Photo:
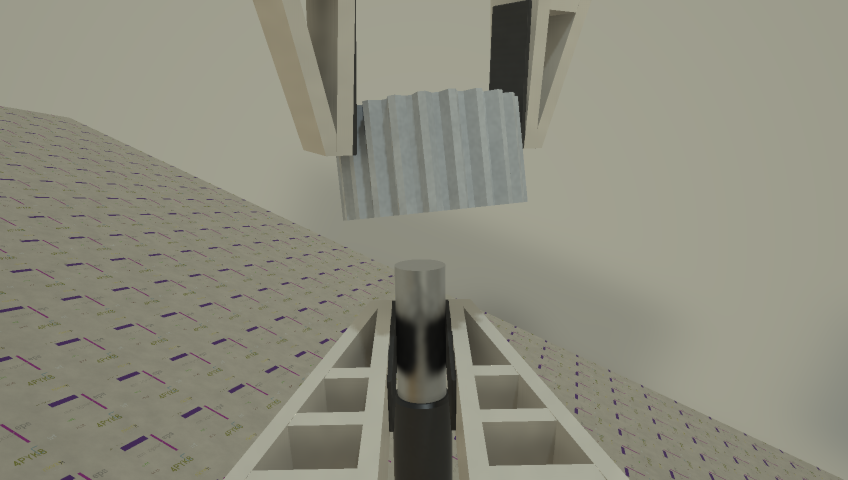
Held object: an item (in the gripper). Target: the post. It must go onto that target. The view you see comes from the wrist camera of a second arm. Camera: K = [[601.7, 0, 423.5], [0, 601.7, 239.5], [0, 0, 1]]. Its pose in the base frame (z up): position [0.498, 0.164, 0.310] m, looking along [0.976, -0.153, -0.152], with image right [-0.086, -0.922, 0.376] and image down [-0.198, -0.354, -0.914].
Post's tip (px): [419, 264]
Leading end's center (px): [435, 211]
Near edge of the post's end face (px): [419, 270]
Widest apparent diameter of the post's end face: 51 px
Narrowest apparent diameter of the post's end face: 12 px
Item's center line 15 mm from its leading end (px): [426, 124]
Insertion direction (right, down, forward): [0.02, 0.98, 0.19]
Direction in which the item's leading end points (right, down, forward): [0.10, 0.99, 0.05]
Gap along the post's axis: 10 mm
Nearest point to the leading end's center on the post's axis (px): [418, 208]
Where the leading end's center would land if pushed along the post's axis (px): [435, 269]
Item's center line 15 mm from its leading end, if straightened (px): [434, 122]
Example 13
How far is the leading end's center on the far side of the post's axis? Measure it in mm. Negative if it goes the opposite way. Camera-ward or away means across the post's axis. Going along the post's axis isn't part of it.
-4
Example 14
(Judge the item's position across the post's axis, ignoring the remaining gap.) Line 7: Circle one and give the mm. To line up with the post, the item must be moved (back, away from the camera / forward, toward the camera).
Back, away from the camera, 4 mm
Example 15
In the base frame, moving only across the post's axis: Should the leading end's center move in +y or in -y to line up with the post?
+y
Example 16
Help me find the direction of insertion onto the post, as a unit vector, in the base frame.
[-0.01, -0.39, -0.92]
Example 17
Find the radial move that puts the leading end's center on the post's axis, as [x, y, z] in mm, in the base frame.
[3.9, 2.3, -1.0]
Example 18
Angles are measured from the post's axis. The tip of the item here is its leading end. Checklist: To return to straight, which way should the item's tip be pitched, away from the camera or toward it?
The tip should be pitched 8° away from the camera.
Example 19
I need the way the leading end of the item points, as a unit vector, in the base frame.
[-0.16, -0.45, -0.88]
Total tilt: 9°
